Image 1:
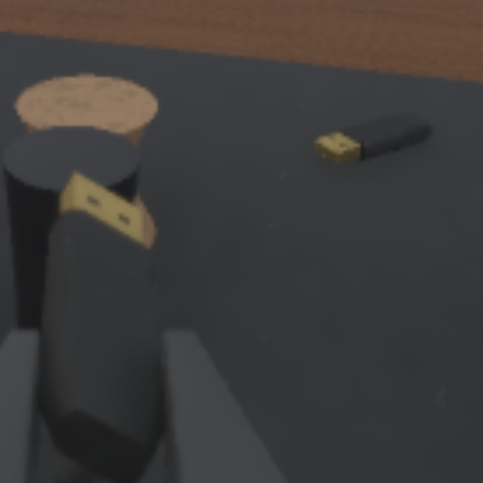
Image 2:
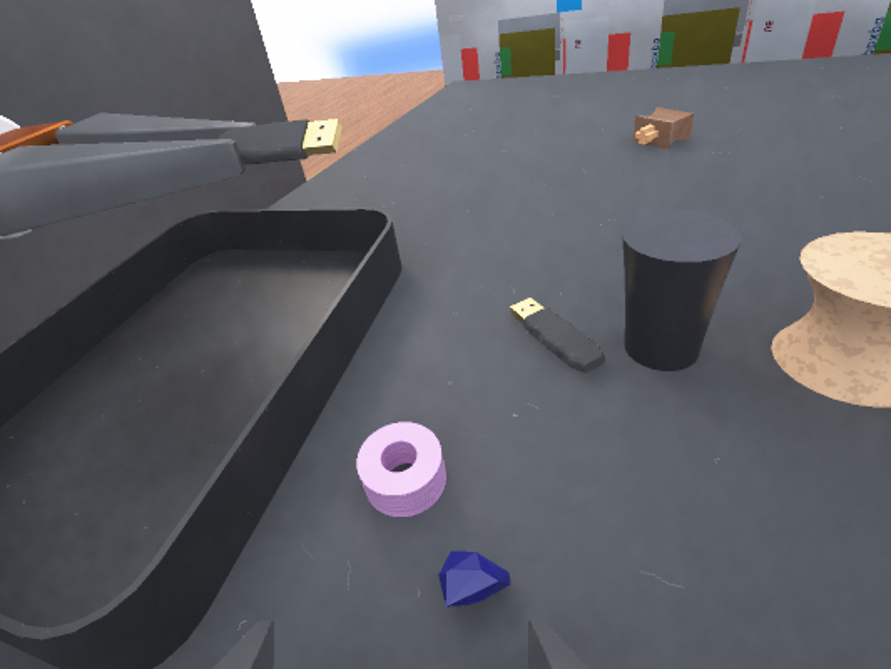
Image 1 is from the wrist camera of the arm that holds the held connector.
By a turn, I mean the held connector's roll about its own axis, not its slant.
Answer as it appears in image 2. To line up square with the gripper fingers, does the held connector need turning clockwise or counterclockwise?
clockwise
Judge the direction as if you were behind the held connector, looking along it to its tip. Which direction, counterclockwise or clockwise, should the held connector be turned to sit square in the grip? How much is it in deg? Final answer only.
counterclockwise, 30.1°
